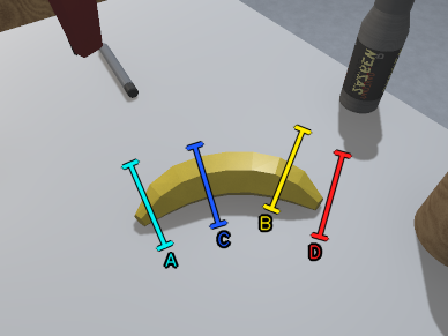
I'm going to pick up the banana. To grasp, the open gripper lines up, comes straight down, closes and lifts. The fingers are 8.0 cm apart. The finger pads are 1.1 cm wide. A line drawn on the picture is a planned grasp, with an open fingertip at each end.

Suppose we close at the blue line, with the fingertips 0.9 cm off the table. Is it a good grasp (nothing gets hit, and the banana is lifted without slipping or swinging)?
Yes
